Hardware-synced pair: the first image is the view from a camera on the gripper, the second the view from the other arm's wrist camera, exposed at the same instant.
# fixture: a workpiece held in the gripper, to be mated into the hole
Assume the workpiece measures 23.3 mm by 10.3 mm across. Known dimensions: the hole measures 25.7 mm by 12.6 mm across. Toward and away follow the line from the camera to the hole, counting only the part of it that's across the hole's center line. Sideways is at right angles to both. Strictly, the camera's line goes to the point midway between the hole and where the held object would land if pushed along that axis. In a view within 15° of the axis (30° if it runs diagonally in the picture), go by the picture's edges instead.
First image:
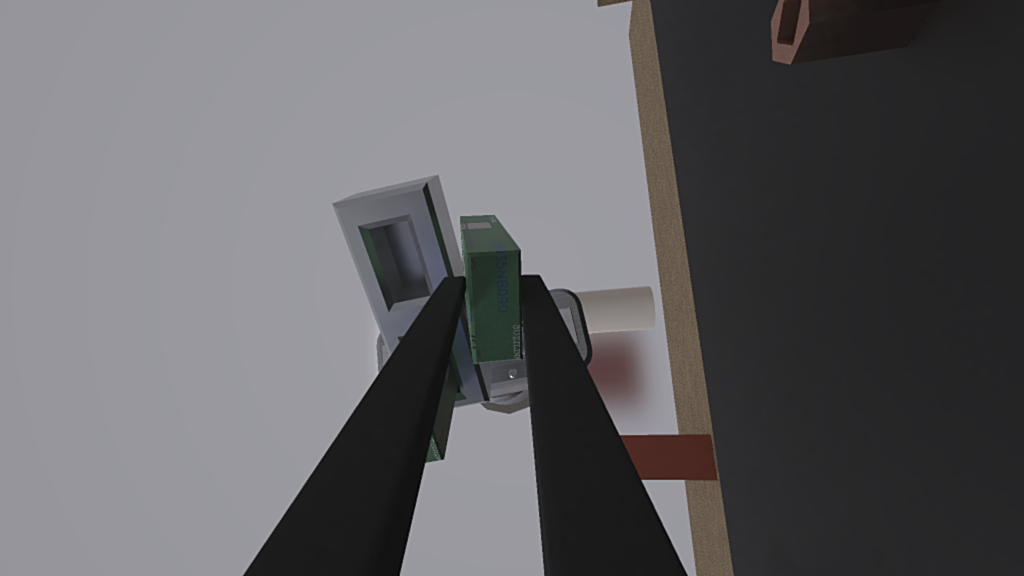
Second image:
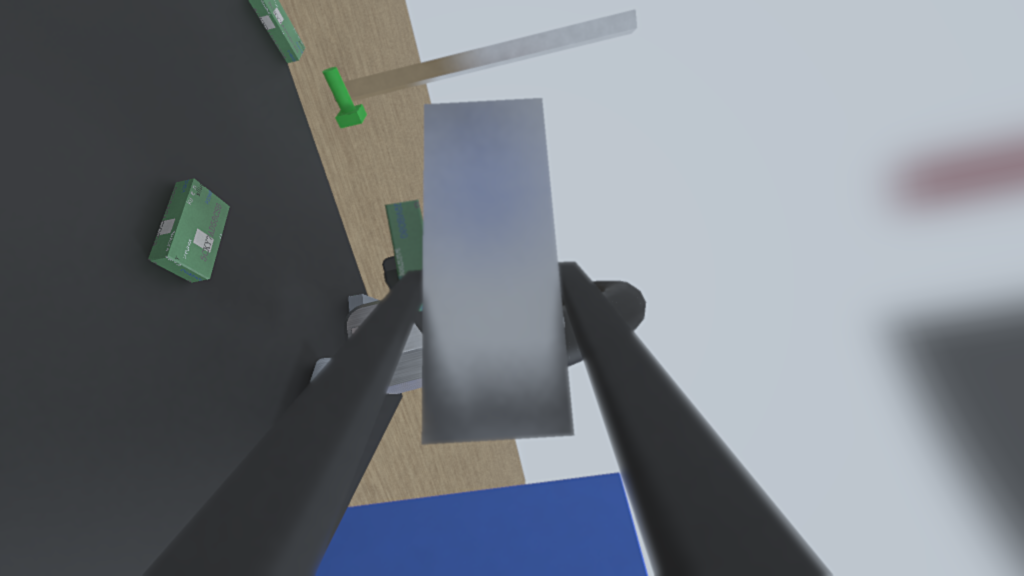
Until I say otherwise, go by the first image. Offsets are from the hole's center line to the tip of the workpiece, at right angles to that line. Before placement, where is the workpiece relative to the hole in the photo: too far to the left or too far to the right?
It's too far to the right.
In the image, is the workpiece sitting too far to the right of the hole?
Yes
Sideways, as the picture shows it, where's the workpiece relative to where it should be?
Too far right
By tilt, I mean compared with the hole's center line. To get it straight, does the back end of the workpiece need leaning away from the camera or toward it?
Away from the camera
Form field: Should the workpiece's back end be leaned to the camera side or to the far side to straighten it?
The back end should be leaned 6.1° to the far side.
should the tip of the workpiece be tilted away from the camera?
no
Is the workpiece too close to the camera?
Yes.
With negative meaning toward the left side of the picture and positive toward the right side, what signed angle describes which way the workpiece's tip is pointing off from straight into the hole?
-5.3°
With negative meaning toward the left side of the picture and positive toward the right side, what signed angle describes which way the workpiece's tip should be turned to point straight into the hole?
+5.3°
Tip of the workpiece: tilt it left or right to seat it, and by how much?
Right by 5.3°
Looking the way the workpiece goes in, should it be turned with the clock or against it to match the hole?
Against it
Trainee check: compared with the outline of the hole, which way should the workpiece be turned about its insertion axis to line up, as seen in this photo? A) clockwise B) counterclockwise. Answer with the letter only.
B
